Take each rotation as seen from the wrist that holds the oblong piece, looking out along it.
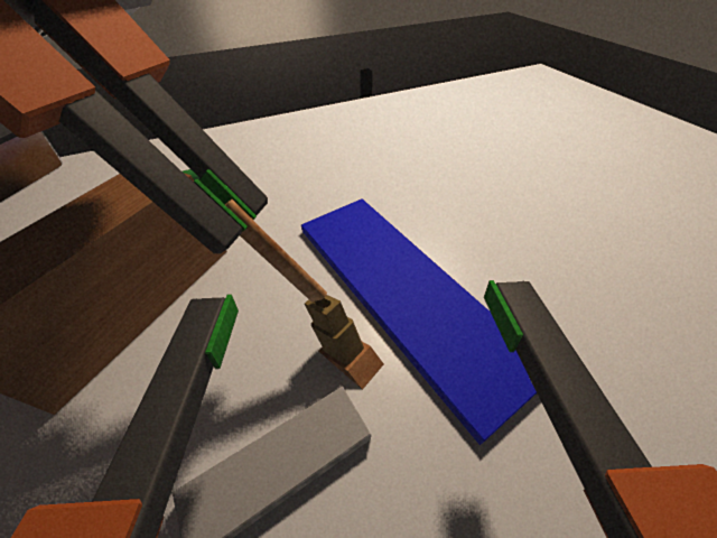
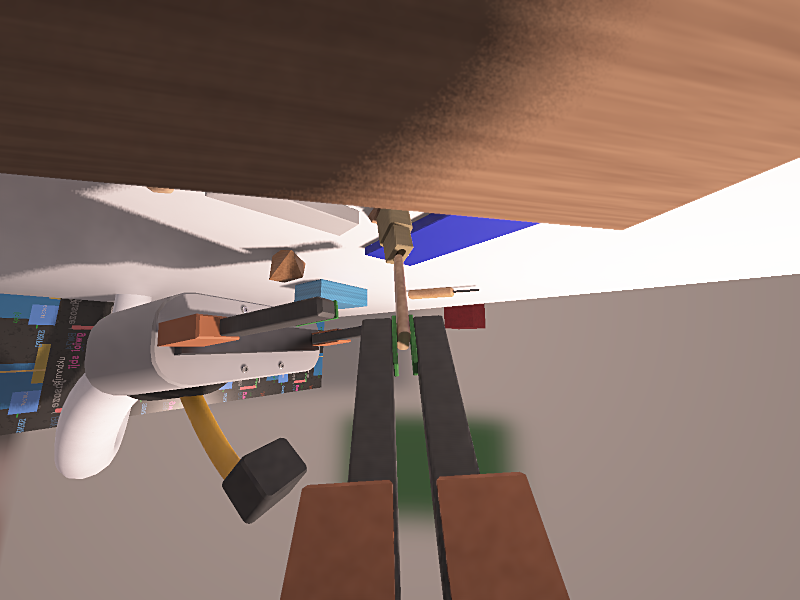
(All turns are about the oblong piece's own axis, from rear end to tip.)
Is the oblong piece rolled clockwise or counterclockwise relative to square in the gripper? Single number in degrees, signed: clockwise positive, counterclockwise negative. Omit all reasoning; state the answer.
6
